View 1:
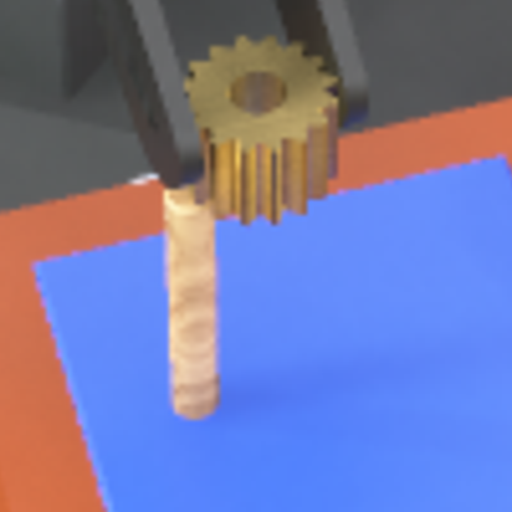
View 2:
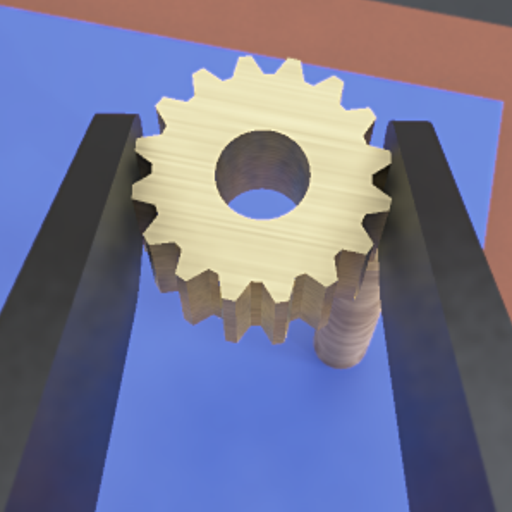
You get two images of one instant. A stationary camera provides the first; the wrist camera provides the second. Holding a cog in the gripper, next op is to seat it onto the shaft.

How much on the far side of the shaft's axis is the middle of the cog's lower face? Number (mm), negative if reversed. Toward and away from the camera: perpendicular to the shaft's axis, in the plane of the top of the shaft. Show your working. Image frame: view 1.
View 1: lower end at [258, 167], shaft at [189, 192]
View 2: lower end at [261, 229], shaft at [371, 233]
Let g be the gap along the axis, d the offset away from view 1's camera, and s the offset to the right in view 1
s ≈ 9.0 mm
In view 1 it looks 2.9 mm out along the axis: 0.67 g + 0.75 d - 0.01 s = 2.9
In view 2 it looks -2.3 mm out along the axis: 0.31 g - 0.94 d + 0.14 s = -2.3
Solving: g = 0.2 mm, d = 3.8 mm
Answer: 3.8
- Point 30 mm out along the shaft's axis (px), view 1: [184, 30]
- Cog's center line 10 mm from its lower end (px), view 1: [258, 114]
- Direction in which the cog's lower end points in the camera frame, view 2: [-0.09, 0.41, 0.91]
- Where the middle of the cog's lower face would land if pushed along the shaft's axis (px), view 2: [261, 229]
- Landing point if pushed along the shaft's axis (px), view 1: [258, 167]
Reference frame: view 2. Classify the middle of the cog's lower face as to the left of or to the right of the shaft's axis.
Left
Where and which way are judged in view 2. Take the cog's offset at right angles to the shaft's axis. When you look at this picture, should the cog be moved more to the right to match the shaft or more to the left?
right
